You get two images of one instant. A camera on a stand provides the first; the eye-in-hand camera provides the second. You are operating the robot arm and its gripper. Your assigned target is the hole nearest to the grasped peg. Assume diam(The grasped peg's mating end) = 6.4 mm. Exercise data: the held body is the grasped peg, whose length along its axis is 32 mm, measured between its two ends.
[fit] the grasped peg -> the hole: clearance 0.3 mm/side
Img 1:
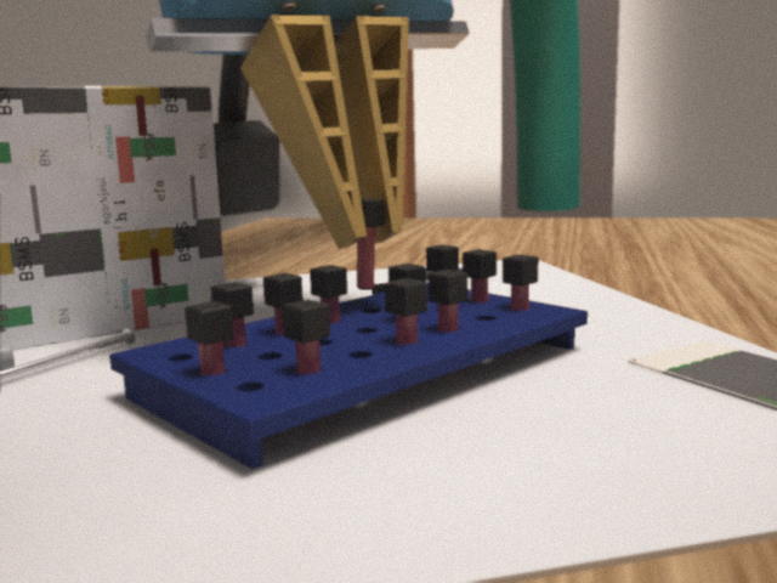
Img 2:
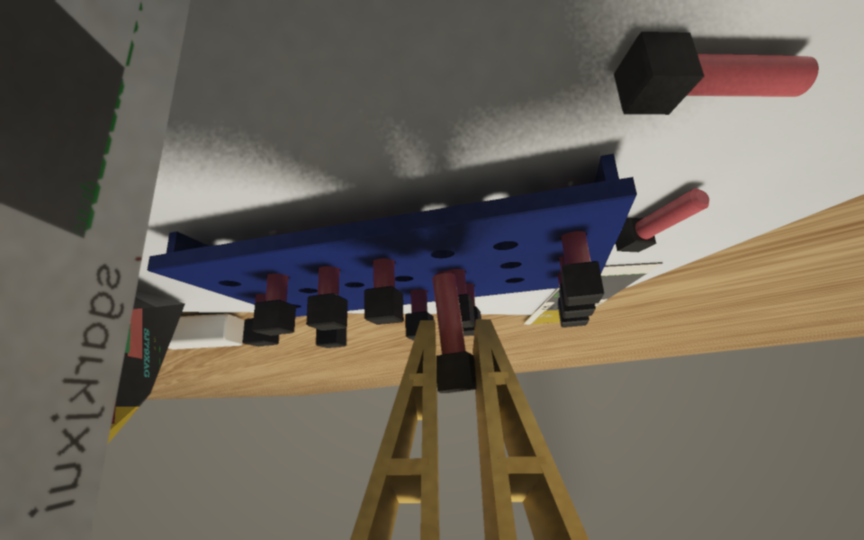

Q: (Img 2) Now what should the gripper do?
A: Tilt the grasped peg's rear end 4° left, pivoting on its tip. Shift the grasped peg 3.9 mm away from the camera. Then push it straight in.
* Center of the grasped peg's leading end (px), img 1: (365, 289)
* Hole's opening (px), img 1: (371, 310)
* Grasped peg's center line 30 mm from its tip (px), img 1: (367, 203)
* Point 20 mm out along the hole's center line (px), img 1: (369, 254)
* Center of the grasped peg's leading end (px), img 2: (443, 273)
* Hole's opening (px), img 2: (442, 254)
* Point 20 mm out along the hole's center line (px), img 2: (446, 322)
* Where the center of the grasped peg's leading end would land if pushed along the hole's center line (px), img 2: (441, 249)
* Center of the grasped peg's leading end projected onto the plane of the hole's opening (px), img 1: (365, 308)
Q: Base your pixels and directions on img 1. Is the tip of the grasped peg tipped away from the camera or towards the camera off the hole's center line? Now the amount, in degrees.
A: Towards, 2°
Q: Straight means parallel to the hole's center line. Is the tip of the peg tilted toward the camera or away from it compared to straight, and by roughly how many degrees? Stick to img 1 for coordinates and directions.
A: Toward the camera, 2°
